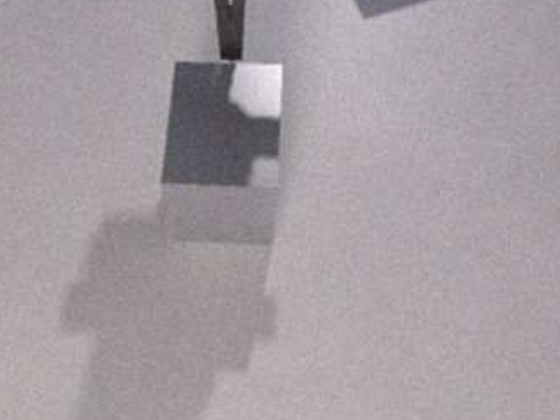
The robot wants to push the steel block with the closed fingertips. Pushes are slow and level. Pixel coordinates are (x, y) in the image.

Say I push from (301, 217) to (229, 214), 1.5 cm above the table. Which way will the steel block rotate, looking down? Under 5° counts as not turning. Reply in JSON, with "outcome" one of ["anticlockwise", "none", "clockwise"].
{"outcome": "clockwise"}
